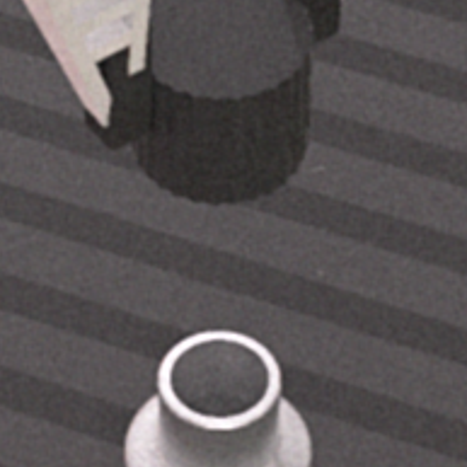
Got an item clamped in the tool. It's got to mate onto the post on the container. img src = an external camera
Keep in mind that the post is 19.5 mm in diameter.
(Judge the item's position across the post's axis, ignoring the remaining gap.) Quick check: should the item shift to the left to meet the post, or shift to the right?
It should shift to the right.

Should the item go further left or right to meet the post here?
right

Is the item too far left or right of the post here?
left

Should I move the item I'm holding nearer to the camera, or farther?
I should move it nearer.
